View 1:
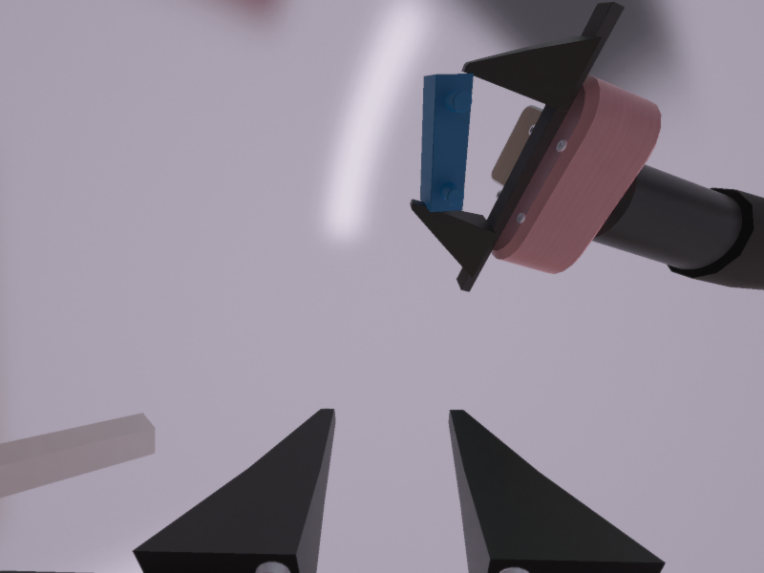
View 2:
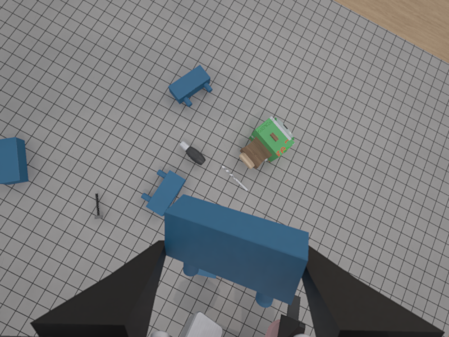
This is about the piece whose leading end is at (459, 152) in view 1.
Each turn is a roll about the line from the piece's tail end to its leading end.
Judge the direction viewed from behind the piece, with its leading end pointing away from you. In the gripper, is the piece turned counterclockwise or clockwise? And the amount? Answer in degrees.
clockwise, 19.0°
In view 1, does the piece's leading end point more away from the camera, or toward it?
toward
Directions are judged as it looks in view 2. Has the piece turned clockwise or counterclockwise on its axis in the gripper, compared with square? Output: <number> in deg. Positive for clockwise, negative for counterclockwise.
19.0
